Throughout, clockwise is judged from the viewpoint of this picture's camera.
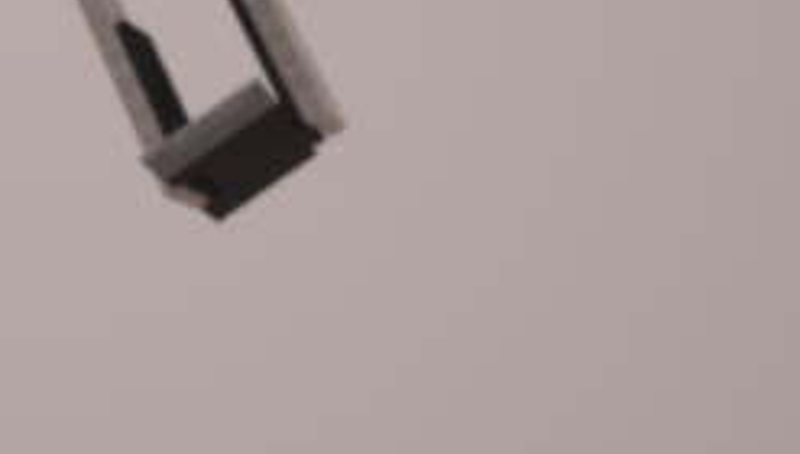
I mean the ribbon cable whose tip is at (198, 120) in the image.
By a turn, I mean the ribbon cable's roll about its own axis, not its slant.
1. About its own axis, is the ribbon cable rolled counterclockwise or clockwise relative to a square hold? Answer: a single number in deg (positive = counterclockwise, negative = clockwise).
8
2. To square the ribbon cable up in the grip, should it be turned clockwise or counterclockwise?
clockwise
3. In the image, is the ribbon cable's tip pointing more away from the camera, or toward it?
toward
